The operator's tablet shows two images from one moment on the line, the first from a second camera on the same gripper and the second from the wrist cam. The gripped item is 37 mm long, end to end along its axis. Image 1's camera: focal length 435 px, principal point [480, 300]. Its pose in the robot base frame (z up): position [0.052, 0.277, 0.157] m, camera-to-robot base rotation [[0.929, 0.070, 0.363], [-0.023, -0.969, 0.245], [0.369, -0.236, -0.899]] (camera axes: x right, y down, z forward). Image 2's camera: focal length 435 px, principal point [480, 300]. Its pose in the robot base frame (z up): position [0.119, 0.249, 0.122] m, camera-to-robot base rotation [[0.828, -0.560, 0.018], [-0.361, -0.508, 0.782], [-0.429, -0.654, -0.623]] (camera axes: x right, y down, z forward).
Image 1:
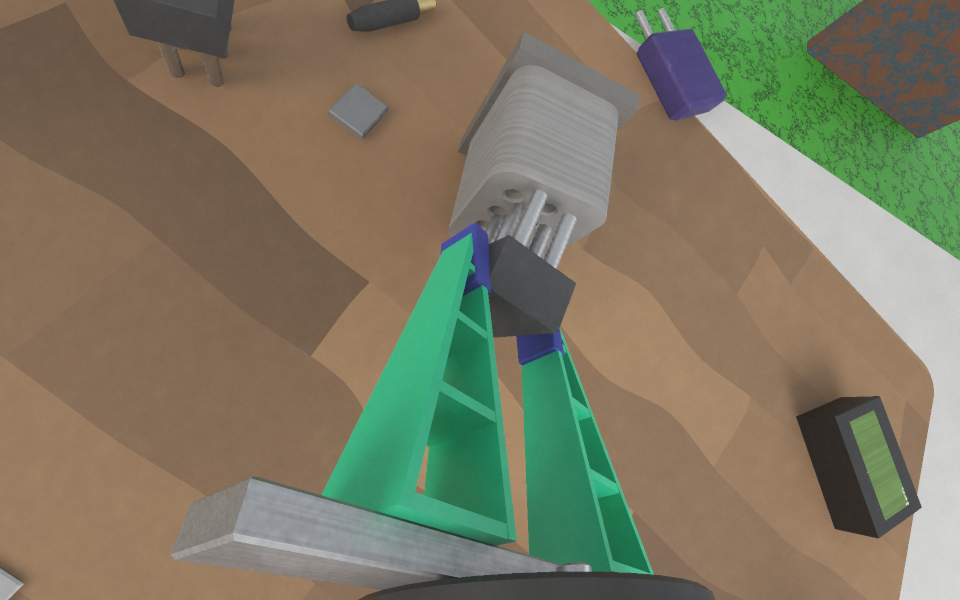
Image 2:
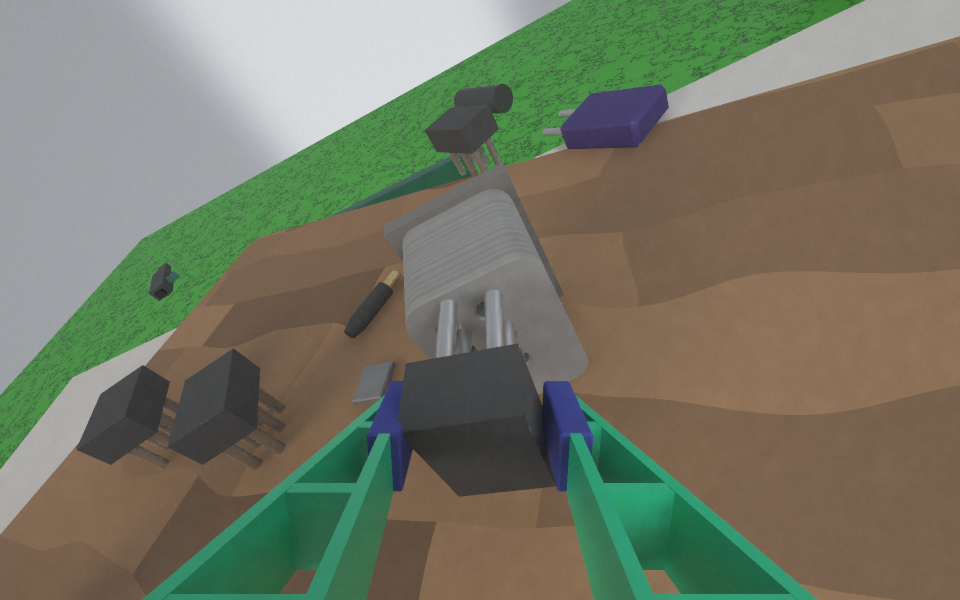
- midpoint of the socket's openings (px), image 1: [513, 218]
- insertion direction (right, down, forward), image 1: [0.20, -0.93, 0.32]
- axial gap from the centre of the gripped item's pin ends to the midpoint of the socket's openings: 3 mm
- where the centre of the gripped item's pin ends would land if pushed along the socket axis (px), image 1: [533, 210]
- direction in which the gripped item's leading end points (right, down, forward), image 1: [0.39, -0.86, 0.33]
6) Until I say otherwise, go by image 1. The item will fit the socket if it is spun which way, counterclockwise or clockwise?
counterclockwise
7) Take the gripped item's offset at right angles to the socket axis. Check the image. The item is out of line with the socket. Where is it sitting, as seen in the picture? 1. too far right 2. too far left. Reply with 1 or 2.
1
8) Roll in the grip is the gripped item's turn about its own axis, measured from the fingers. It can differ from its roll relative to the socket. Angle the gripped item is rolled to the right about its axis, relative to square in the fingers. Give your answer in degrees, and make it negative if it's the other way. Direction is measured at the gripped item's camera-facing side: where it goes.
-17
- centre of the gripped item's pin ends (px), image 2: [484, 329]
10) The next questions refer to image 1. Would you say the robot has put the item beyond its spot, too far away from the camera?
No
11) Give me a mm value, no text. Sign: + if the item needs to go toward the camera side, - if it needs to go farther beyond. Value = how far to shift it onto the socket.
-7
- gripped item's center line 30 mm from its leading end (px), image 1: [496, 297]
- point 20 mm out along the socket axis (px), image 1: [503, 271]
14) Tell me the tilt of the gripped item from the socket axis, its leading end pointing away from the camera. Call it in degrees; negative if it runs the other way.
1
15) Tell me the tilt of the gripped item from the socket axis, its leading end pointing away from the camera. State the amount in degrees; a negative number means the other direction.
1
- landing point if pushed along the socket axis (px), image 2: [482, 322]
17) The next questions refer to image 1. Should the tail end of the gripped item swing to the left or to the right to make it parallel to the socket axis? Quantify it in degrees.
right, 12 degrees
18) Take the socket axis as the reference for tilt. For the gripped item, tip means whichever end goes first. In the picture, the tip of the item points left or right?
right
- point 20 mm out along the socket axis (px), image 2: [499, 400]
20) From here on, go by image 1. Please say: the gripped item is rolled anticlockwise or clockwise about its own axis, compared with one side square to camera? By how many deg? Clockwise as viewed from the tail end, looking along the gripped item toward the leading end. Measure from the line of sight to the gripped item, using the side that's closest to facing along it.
clockwise, 24 degrees
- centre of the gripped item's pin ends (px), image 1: [531, 218]
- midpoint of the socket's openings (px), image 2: [486, 345]
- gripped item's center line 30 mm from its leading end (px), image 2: [485, 433]
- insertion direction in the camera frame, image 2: [-0.16, -0.63, 0.76]
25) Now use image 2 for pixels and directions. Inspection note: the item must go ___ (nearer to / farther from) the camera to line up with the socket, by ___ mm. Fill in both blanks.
Farther from, 9 mm
